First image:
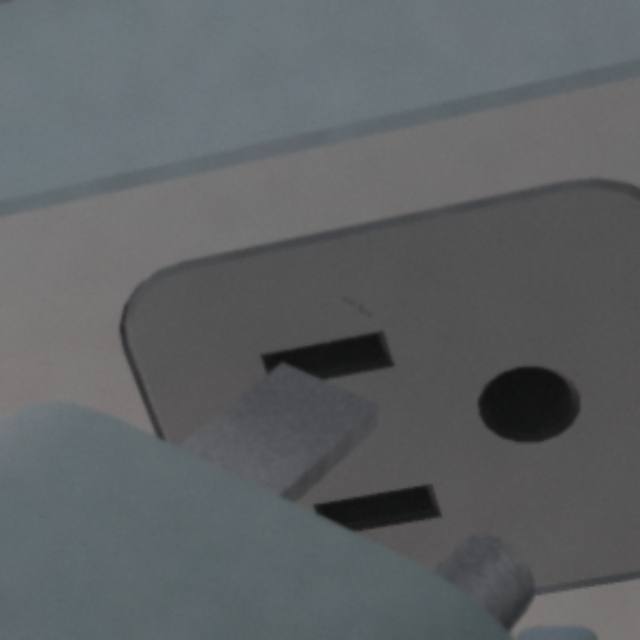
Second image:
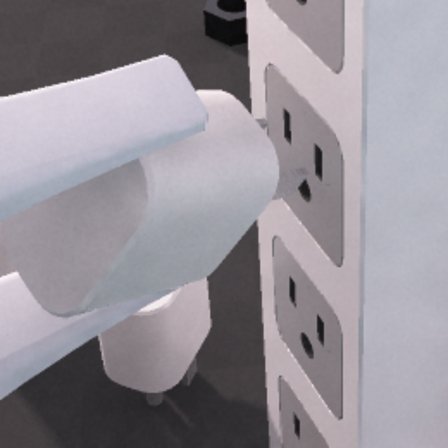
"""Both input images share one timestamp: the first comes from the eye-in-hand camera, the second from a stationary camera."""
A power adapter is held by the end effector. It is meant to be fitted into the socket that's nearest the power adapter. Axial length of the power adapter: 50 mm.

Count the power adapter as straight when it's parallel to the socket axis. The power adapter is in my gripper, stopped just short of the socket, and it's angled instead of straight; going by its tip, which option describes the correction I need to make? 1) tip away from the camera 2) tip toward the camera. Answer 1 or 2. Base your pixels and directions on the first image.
2
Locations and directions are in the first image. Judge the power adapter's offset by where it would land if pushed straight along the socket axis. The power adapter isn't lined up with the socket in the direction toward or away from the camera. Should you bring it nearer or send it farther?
Farther
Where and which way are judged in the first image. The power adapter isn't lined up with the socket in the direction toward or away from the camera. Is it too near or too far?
Too near
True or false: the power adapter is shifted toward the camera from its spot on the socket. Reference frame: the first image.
True
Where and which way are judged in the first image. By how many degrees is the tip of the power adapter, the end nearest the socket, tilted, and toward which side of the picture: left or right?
30° to the right
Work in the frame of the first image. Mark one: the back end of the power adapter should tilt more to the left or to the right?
right
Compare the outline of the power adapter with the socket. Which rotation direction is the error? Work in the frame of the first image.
Clockwise
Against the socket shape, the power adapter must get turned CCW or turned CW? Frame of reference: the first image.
CCW
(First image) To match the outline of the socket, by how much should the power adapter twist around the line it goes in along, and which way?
Anticlockwise, 18°.
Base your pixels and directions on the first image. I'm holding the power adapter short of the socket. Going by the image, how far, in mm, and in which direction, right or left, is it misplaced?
3 mm, left
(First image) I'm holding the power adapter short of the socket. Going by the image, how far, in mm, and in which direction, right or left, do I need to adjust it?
3 mm, right
